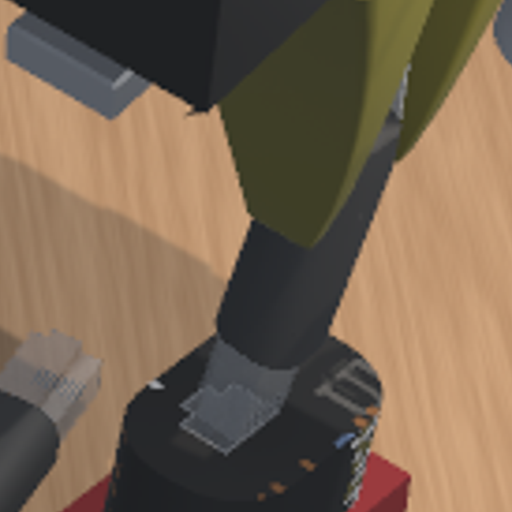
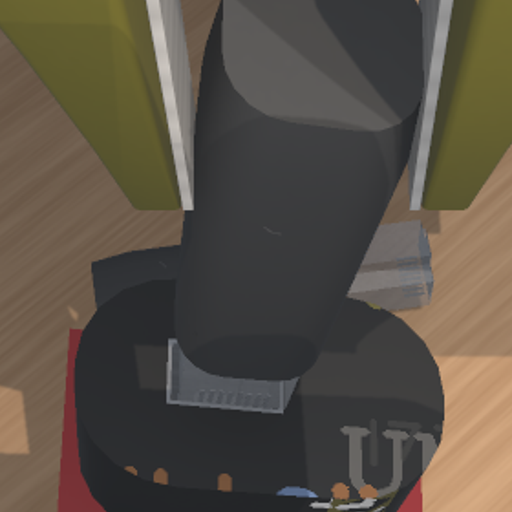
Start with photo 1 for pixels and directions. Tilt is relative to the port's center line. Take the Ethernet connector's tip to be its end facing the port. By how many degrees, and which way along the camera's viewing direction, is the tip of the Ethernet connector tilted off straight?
2.9° away from the camera

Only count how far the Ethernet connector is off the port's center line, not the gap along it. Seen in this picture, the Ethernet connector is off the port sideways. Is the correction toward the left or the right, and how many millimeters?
Toward the left, 1 mm

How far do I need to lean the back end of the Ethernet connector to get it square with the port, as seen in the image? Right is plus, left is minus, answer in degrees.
-5.6°

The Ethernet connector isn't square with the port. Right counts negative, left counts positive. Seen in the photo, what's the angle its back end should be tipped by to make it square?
5.6°

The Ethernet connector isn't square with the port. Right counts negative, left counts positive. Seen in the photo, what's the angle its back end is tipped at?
-5.6°
